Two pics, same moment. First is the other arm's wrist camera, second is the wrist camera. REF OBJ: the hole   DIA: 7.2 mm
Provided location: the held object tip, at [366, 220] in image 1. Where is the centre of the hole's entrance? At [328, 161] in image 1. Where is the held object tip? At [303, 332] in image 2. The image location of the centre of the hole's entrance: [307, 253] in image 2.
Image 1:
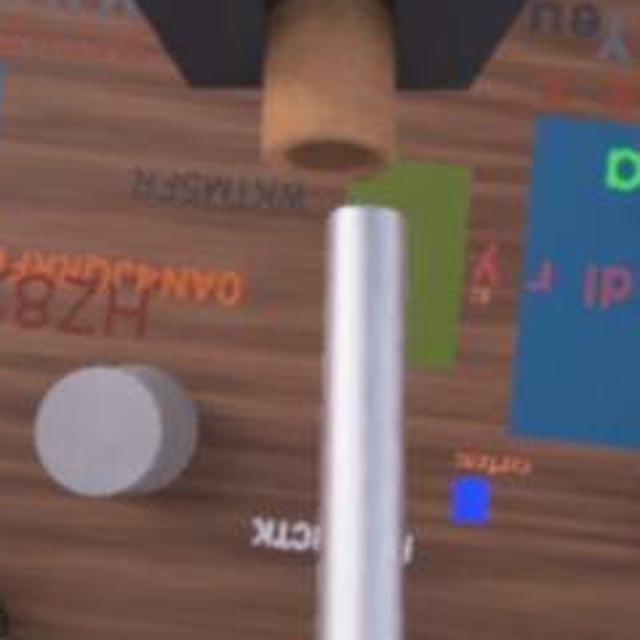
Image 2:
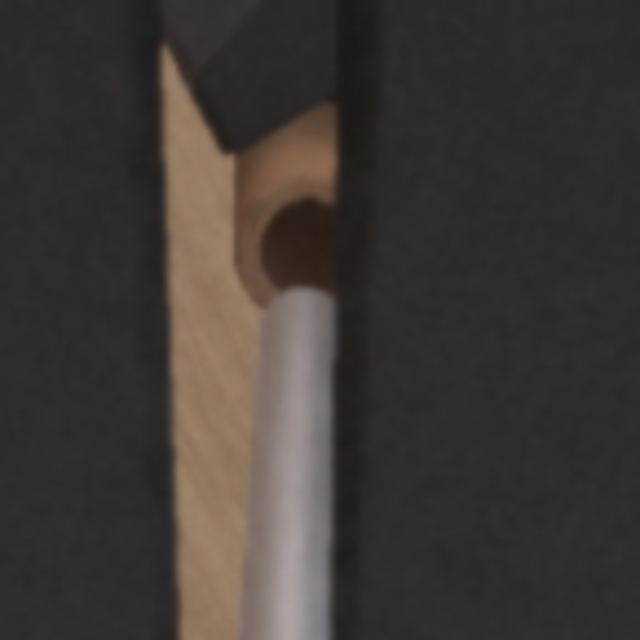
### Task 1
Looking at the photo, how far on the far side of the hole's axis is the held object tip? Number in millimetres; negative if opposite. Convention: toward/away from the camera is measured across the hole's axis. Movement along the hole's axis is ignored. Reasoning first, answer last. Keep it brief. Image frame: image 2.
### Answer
Image 2: tip at [303, 332], hole at [307, 253]
Image 1: tip at [366, 220], hole at [328, 161]
Let g be the gap along the axis, d the offset away from image 2's camera, and s the offset to the right in image 2
s ≈ -0.6 mm
In image 2 it looks 5.1 mm out along the axis: 0.42 g + 0.91 d = 5.1
In image 1 it looks 4.7 mm out along the axis: 0.92 g + 0.16 d - 0.36 s = 4.7
Solving: g = 4.2 mm, d = 3.6 mm
Answer: 3.6
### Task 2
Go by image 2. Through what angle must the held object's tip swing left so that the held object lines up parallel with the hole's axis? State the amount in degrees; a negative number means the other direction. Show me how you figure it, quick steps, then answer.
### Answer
Tip at [303, 332]
30 mm back along its center line: [292, 559]
If it were straight, that would be at [310, 559]
The difference has a component of 18.3 px left
At about 15.19 px/mm, that's 18.3 / 15.19 = 1.2 mm
Its back end leans asin(1.2 / 30) = 2° that way, so its tip points right
Answer: 2
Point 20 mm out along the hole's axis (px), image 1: [327, 405]
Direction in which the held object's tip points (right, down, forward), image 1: [0.03, -0.94, 0.35]
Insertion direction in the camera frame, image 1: [0.01, -0.92, 0.38]
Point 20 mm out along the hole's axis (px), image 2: [313, 394]
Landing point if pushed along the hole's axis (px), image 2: [302, 304]
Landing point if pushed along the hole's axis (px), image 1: [366, 171]
